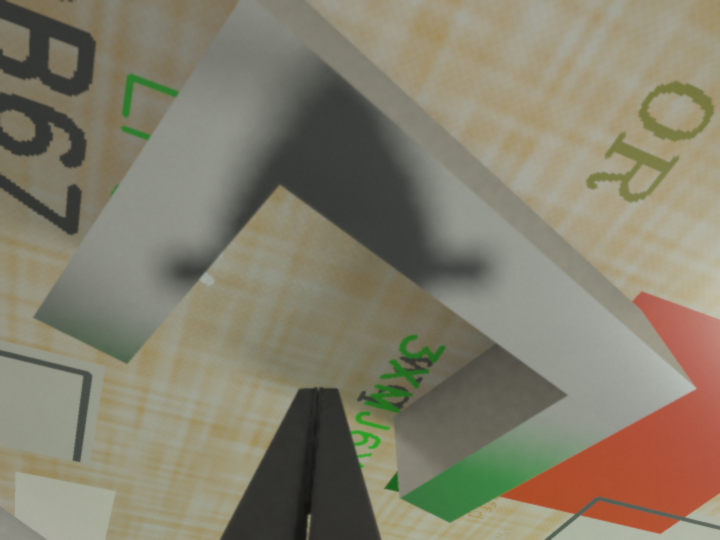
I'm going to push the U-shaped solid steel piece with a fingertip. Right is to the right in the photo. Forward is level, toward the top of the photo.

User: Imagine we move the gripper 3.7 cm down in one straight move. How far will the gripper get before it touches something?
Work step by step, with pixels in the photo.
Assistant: Path of the gripper's tip: [319, 393] to [326, 296]
Height above the table: 2.2 cm to -1.5 cm
After 2.4 cm, a finger hits the table at [325, 334].
Answer: About 2.4 cm

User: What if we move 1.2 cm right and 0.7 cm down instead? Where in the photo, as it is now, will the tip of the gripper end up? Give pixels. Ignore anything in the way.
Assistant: [367, 370]

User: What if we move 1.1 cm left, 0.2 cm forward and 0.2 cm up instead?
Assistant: [269, 393]

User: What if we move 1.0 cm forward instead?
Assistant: [316, 362]

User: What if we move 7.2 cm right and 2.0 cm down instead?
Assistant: [592, 335]
